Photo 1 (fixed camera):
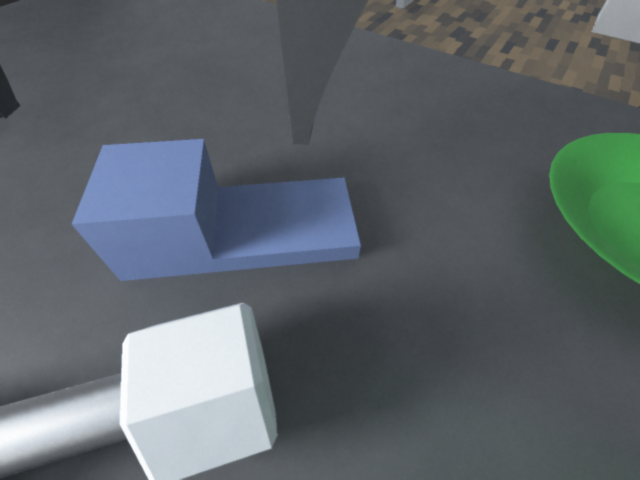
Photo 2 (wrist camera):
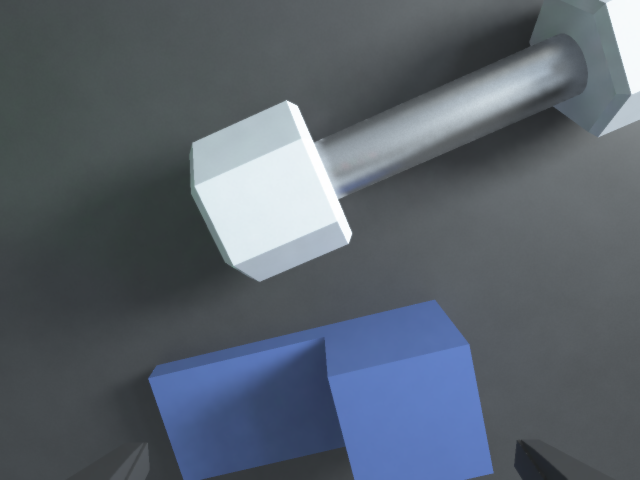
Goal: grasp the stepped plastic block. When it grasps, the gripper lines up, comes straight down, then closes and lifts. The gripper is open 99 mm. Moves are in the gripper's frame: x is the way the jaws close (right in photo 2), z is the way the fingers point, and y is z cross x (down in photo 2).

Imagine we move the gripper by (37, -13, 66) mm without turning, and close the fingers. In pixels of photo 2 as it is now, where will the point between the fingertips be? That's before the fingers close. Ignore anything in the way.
(417, 318)

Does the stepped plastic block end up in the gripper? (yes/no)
no
